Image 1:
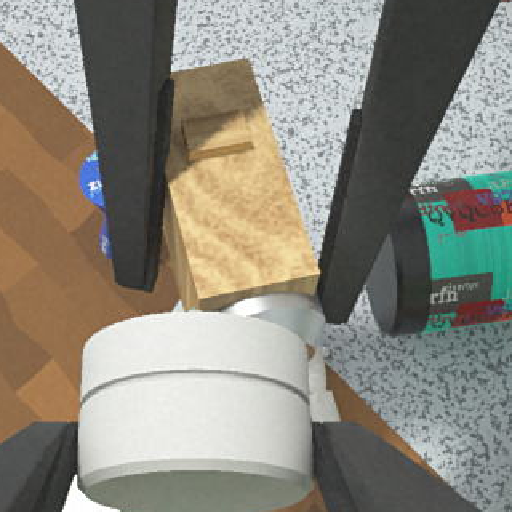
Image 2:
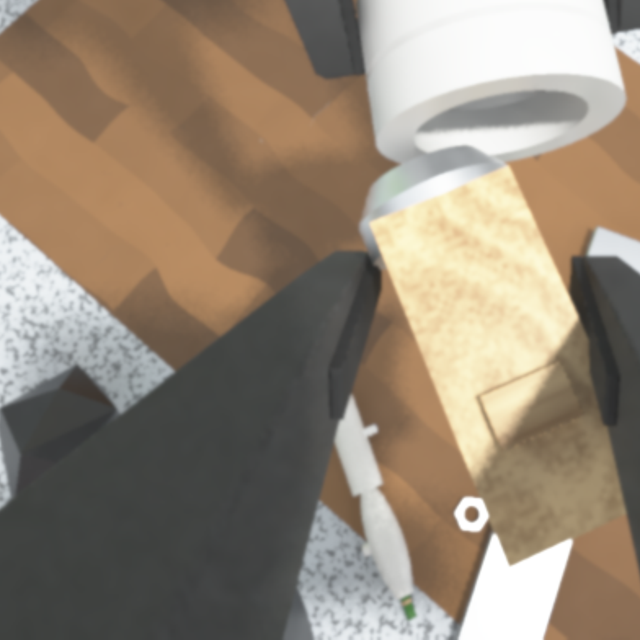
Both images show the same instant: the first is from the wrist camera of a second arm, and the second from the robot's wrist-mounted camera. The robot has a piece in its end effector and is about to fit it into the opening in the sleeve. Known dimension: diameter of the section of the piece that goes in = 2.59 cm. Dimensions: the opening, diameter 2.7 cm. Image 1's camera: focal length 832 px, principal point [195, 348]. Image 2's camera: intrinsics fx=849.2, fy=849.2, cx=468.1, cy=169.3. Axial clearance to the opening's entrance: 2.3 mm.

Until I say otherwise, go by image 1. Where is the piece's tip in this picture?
[265, 364]
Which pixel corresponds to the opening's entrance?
[195, 357]
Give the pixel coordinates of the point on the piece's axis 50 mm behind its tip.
[202, 146]
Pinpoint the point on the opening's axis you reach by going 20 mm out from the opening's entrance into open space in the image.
[195, 254]
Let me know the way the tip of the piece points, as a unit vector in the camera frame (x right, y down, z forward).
[0.23, 0.90, -0.38]
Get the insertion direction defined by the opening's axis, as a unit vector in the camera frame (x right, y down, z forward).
[0.00, 0.93, -0.37]
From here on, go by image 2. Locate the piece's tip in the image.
[423, 172]
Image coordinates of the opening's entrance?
[501, 126]
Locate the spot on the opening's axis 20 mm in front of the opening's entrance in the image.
[526, 253]
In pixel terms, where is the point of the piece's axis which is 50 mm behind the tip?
[552, 474]
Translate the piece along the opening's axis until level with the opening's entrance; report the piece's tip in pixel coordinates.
[421, 159]
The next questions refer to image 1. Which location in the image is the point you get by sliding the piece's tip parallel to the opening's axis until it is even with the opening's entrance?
[265, 376]
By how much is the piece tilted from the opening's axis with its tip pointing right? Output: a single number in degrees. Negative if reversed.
13
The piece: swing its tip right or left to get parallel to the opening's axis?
left
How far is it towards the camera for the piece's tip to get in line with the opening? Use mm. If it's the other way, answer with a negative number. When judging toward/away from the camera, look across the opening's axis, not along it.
10.2
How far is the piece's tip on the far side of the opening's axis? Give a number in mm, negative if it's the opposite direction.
10.2
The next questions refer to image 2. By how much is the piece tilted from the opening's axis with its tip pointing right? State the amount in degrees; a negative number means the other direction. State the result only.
-13
